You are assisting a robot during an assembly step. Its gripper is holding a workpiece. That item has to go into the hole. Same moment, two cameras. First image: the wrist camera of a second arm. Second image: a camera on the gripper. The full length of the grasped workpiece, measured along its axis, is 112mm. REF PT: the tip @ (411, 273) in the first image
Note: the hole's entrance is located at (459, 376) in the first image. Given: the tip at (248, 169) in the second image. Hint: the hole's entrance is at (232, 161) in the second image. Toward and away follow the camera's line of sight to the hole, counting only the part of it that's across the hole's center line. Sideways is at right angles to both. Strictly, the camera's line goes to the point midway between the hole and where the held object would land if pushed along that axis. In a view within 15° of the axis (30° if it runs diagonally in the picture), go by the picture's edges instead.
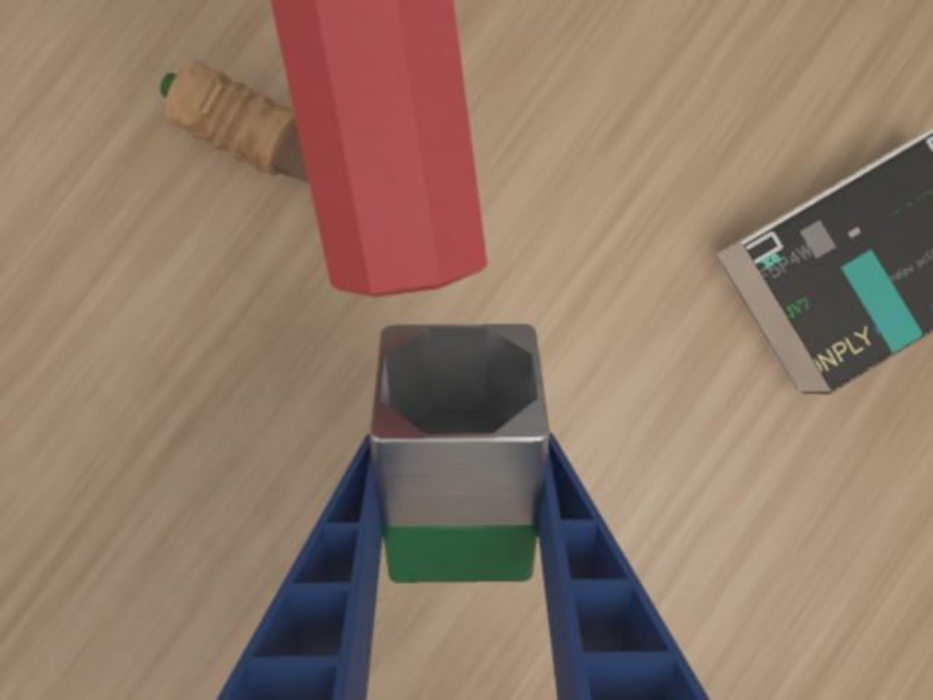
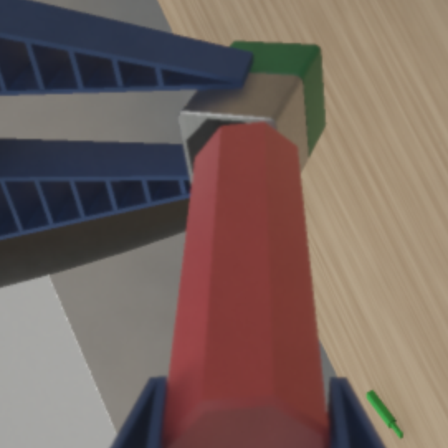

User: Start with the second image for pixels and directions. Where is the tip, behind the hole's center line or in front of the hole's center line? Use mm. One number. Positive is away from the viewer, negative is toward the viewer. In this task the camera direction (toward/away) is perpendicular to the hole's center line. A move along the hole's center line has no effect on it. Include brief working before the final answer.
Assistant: The second image: tip at (248, 169), hole at (232, 161)
The first image: tip at (411, 273), hole at (459, 376)
Let g be the gap along the axis, d the offset away from the second image's camera, and s the offset to the right in the second image
s ≈ 5.3 mm
In the second image it looks -0.6 mm out along the axis: 0.65 g + 0.76 d - 0.01 s = -0.6
In the first image it looks 19.3 mm out along the axis: 0.72 g - 0.38 d + 0.58 s = 19.3
Solving: g = 15.3 mm, d = -13.8 mm
=> -13.8
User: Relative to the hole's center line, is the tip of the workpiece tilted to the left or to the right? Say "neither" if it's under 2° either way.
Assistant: left
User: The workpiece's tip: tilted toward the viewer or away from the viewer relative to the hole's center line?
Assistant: away
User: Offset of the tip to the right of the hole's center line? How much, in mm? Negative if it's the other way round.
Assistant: 5.3
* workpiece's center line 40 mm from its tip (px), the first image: (373, 42)
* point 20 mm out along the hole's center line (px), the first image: (458, 291)
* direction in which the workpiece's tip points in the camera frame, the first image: [0.13, 0.92, 0.36]
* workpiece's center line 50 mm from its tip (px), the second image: (248, 266)
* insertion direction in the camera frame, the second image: [0.34, -0.68, 0.65]
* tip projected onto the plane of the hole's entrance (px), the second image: (266, 140)
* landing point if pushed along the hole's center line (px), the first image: (415, 335)
